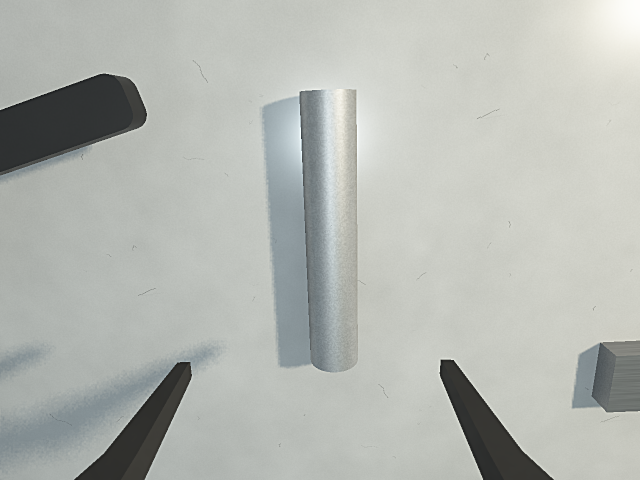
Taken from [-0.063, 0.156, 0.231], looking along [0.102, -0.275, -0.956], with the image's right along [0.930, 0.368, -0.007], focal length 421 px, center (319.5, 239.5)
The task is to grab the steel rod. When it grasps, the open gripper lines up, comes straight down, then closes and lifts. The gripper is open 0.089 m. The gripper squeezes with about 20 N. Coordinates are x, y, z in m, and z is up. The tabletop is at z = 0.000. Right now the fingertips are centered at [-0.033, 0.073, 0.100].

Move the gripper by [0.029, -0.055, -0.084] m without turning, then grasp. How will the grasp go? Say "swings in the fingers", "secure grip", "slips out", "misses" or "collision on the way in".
misses

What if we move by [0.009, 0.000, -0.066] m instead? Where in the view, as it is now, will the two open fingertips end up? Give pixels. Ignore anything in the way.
[246, 298] and [421, 296]

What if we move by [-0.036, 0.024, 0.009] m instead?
[94, 286] and [378, 283]

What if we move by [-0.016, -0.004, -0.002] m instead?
[146, 360] and [393, 357]

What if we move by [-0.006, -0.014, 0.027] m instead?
[133, 452] and [426, 450]

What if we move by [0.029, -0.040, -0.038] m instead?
[250, 409] and [437, 408]

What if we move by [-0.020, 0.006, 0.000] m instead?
[141, 337] and [396, 334]

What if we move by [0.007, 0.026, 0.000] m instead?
[233, 314] and [494, 311]
